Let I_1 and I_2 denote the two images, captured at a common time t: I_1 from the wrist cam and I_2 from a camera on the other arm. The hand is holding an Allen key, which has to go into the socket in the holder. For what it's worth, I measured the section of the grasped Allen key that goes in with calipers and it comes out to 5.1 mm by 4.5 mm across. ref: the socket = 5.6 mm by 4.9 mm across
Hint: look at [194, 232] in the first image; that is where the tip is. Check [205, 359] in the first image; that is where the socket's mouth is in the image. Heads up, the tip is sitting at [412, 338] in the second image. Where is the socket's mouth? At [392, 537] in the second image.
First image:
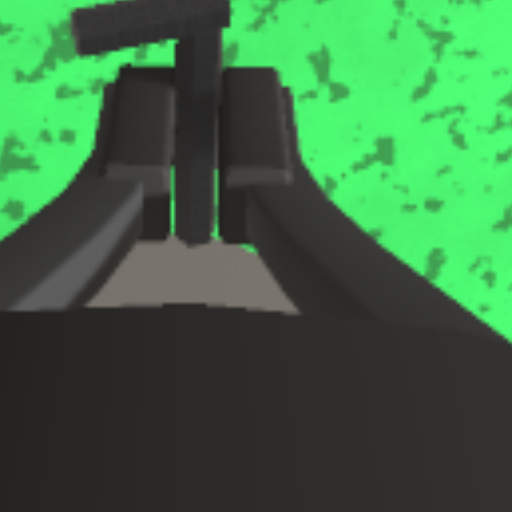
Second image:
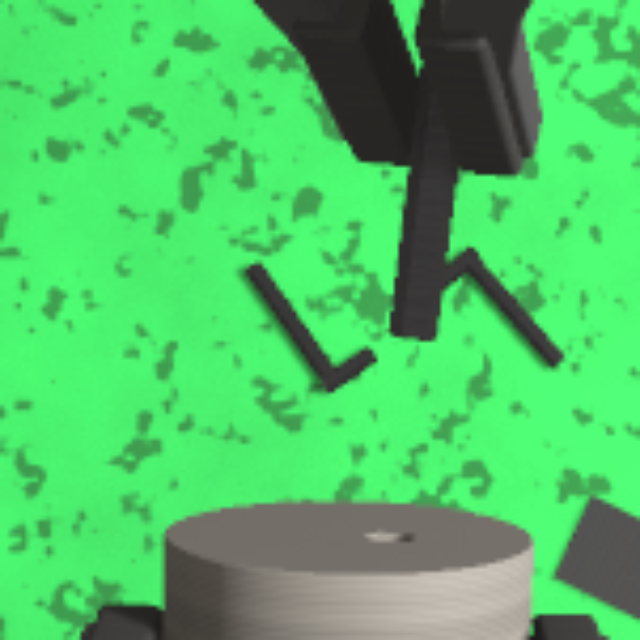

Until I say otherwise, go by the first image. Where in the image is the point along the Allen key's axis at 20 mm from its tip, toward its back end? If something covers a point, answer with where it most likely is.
[197, 121]
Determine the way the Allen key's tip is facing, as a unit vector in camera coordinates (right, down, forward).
[-0.01, 0.77, 0.64]
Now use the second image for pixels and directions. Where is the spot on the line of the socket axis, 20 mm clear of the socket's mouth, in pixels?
[396, 341]
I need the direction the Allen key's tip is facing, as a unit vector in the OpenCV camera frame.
[-0.12, 0.98, 0.15]
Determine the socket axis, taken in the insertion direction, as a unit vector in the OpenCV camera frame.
[-0.02, 0.99, 0.15]
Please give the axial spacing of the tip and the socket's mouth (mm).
20.1
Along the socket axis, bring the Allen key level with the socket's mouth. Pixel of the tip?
[407, 527]
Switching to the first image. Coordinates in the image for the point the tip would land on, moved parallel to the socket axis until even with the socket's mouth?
[206, 322]
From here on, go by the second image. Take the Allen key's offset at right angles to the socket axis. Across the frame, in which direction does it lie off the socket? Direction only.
right
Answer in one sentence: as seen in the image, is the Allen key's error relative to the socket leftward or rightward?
Its error is rightward.
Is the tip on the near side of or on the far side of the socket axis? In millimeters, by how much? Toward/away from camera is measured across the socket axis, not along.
5.1 mm to the far side
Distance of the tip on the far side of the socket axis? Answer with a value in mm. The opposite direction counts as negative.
5.1
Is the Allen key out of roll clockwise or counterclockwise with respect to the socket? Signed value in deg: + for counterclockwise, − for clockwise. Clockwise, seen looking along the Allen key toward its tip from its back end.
-1
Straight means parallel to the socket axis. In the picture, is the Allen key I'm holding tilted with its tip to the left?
Yes
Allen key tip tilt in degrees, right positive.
-6
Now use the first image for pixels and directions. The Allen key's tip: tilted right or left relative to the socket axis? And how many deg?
6 degrees left
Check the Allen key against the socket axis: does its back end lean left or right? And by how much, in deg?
6 degrees right
